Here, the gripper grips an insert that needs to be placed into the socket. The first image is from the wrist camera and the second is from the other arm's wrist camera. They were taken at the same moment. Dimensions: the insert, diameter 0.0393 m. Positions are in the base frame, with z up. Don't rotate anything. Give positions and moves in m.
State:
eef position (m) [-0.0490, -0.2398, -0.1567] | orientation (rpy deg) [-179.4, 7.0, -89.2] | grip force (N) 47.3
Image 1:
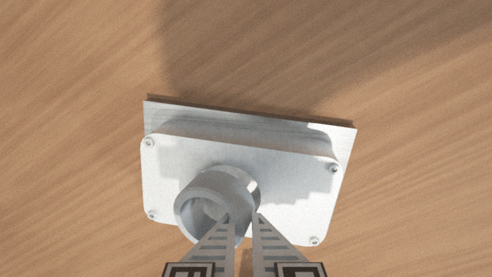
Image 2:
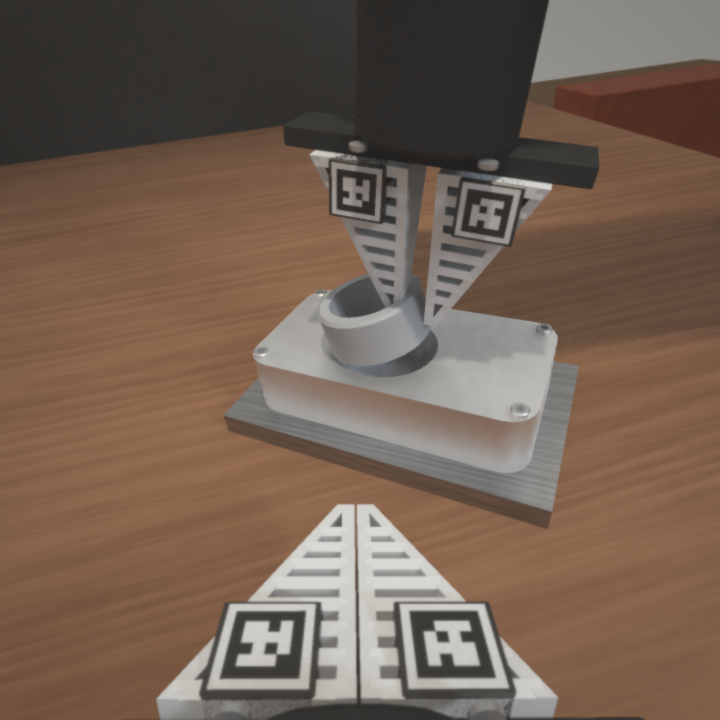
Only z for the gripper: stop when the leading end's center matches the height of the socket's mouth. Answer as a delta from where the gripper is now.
[0.0000, 0.0000, -0.0050]

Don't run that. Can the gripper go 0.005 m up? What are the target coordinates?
[-0.0490, -0.2398, -0.1517]
